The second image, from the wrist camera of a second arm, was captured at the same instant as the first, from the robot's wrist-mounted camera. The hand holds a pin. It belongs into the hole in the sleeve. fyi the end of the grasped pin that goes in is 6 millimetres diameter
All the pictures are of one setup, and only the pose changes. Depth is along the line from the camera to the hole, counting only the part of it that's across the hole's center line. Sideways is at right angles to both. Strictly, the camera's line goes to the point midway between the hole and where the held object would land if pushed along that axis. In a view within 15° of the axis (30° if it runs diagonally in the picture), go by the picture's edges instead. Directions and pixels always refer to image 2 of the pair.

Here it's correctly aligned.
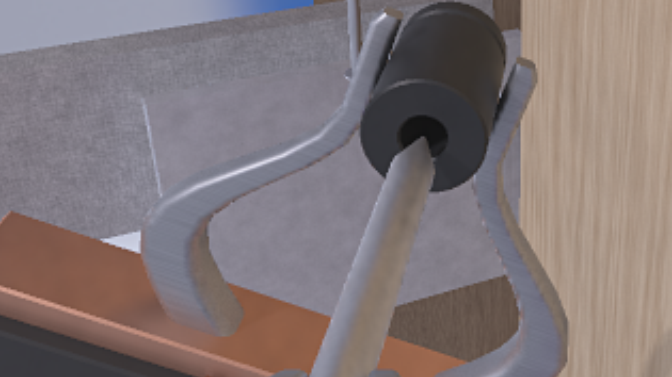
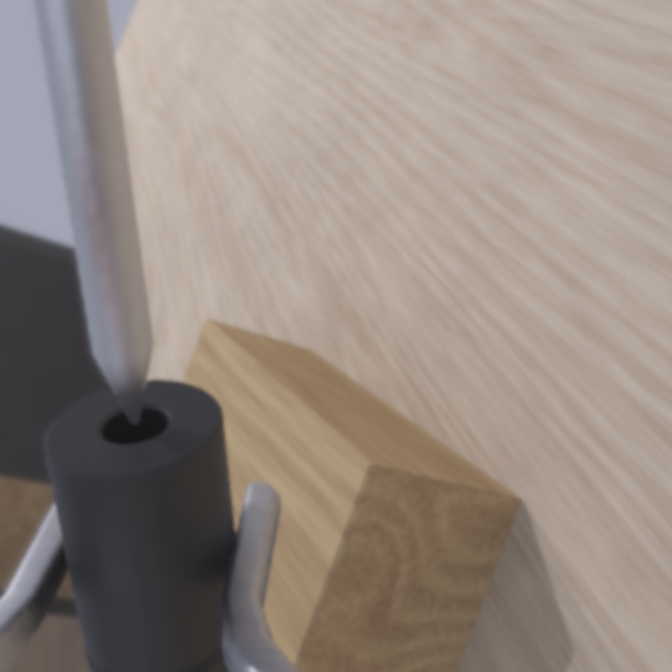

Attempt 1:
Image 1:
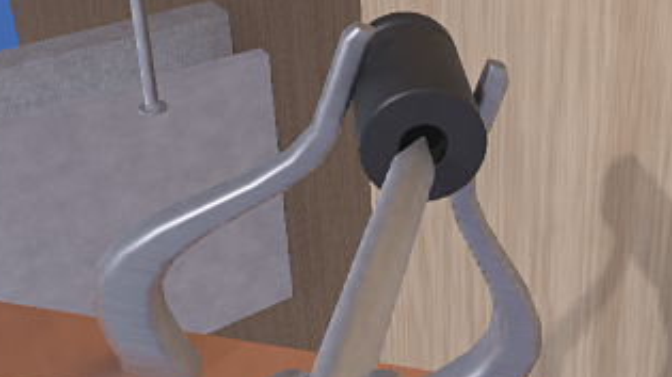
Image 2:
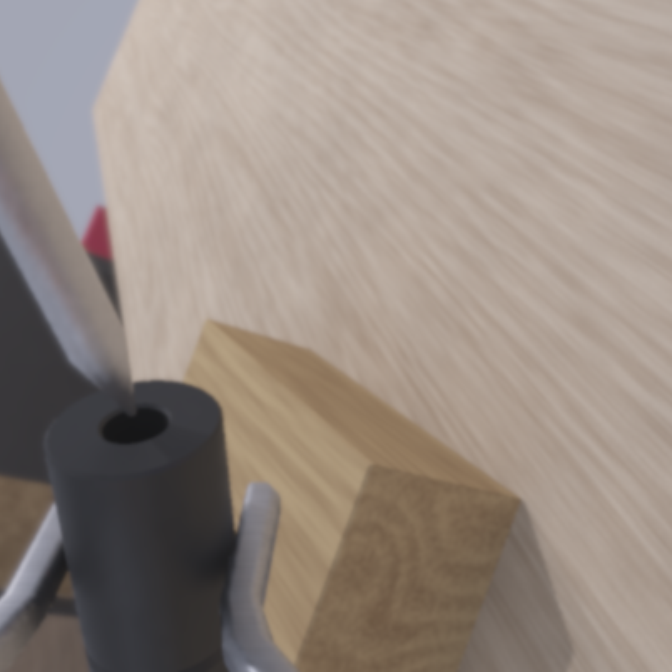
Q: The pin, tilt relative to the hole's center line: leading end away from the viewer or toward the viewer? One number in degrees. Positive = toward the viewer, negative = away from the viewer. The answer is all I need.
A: 0
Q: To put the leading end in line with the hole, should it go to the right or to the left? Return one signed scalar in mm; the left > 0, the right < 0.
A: -0.1
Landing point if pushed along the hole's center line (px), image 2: x=132, y=415

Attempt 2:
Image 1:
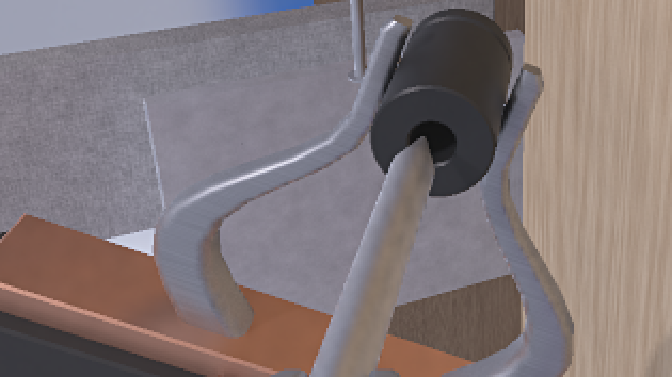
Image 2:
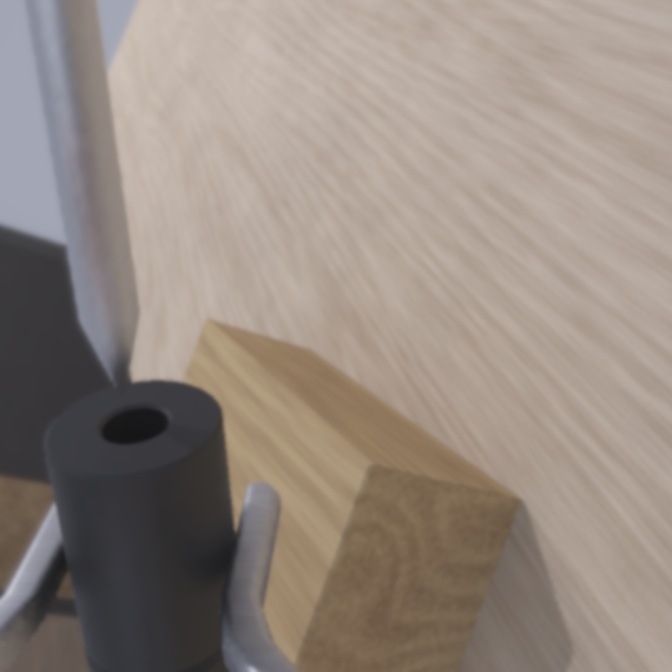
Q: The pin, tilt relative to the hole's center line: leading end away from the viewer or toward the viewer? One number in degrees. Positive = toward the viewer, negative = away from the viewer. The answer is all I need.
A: 0
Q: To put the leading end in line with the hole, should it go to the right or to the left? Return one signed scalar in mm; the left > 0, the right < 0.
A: -0.8
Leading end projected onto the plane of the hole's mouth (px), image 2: x=125, y=413

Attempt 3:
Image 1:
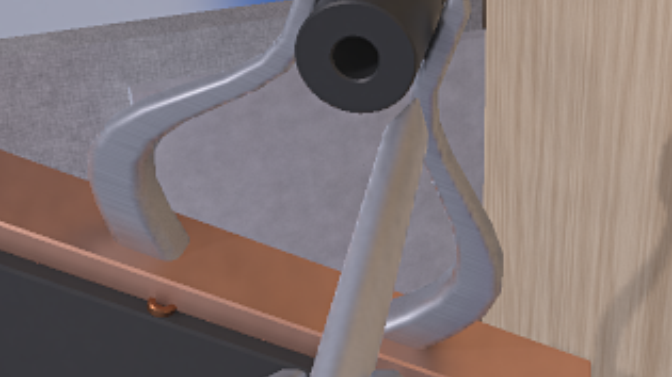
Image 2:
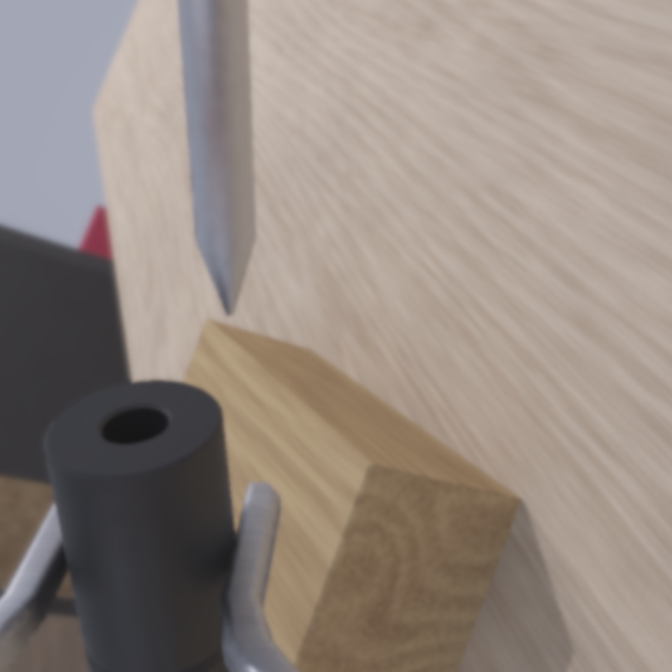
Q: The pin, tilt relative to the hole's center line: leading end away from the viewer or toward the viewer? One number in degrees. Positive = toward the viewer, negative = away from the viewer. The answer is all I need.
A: -7
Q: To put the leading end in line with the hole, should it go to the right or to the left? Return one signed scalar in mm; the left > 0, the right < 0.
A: 10.8
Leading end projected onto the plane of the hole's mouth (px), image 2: x=238, y=406
